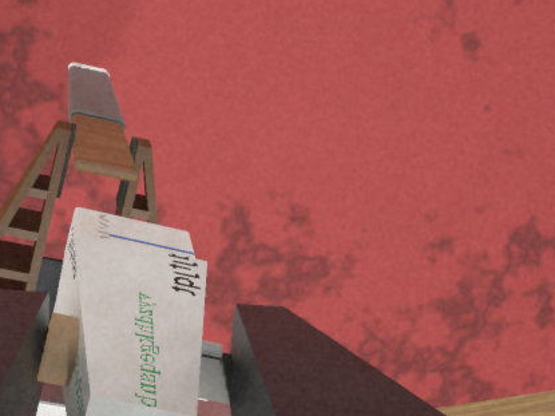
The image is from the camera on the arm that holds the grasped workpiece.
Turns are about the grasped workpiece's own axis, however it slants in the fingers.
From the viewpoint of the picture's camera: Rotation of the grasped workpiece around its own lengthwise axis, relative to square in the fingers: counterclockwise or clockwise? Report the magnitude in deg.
11° clockwise

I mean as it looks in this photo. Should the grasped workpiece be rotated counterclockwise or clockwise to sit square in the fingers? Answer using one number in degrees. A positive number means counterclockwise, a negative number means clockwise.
+11
